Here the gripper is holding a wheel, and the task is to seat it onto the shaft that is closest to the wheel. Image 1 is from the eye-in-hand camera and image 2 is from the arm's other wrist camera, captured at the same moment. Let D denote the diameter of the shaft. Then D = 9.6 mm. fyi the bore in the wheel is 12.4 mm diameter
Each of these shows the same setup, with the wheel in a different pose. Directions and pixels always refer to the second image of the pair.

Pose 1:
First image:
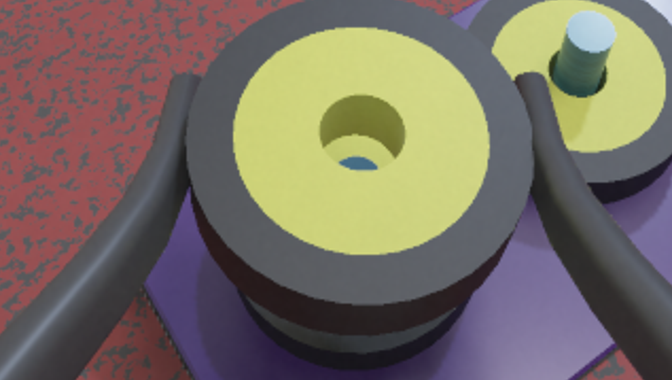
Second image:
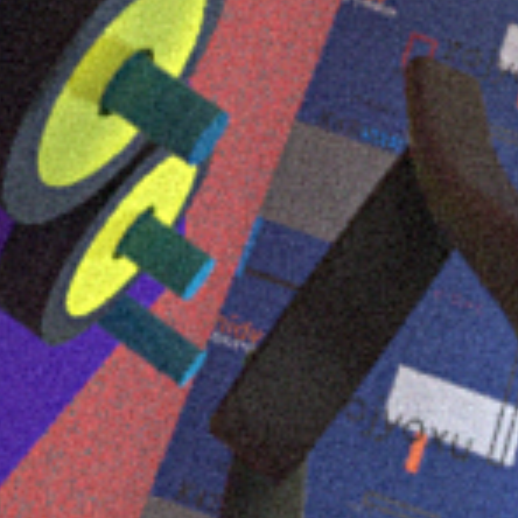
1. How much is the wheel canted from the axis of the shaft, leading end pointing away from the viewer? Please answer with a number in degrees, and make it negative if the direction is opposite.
-5

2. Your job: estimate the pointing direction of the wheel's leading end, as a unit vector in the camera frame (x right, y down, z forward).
[-0.81, -0.58, 0.11]

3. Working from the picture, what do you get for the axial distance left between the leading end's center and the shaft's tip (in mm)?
25

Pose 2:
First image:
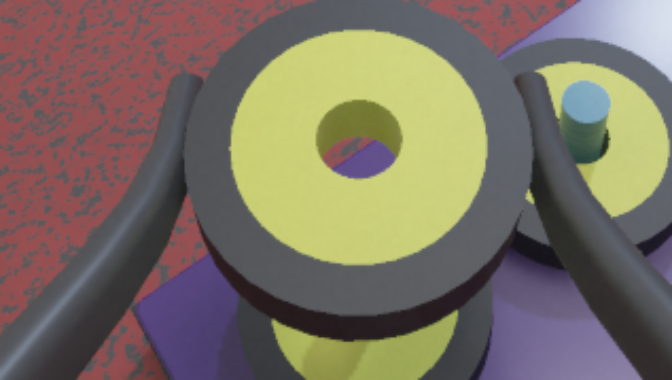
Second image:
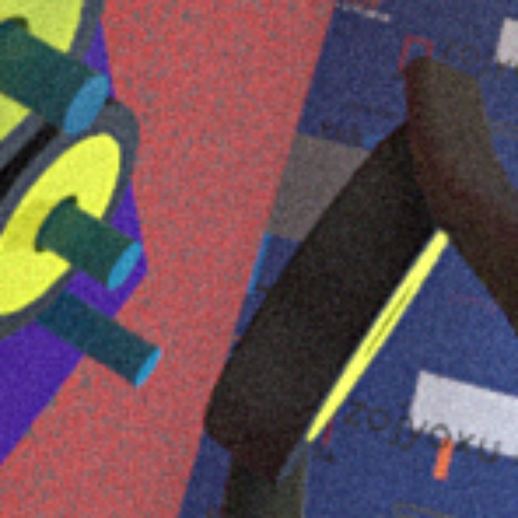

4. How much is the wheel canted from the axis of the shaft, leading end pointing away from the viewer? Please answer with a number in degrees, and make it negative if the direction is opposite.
-3

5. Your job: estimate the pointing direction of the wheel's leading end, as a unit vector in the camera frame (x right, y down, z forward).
[-0.82, -0.53, 0.19]

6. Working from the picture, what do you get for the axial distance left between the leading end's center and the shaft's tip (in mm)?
39

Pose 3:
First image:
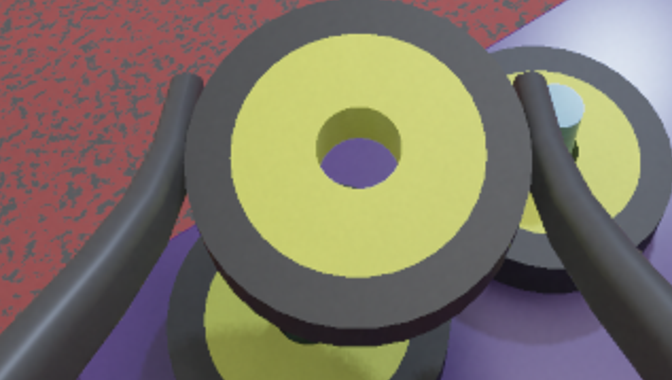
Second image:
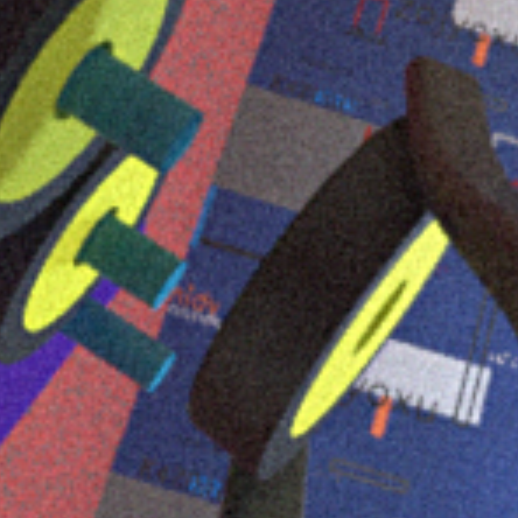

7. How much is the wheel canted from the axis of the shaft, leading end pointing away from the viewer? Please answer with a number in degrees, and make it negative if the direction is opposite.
7

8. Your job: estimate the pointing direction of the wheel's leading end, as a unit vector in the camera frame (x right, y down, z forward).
[-0.80, -0.55, 0.25]

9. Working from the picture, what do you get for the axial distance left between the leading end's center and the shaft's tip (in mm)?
21

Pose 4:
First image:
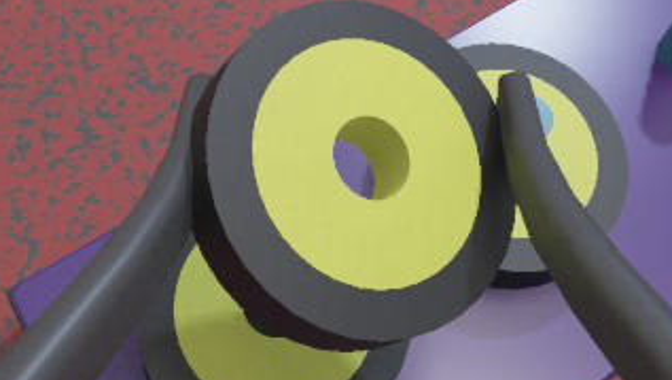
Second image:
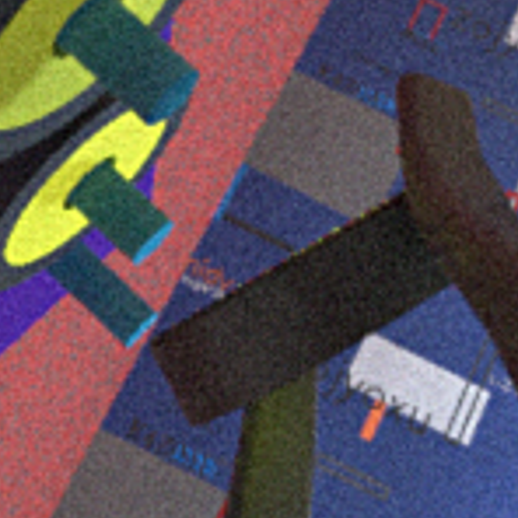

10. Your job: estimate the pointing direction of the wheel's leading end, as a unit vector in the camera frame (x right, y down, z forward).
[-0.50, -0.86, 0.12]

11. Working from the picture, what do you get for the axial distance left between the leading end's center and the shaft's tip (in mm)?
25
